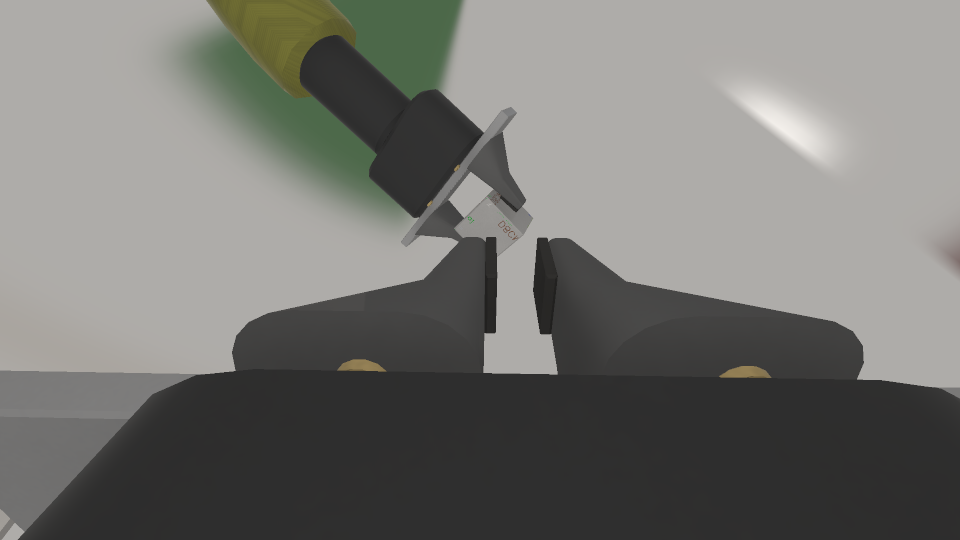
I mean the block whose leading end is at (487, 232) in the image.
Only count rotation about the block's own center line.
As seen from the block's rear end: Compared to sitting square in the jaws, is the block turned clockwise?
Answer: no
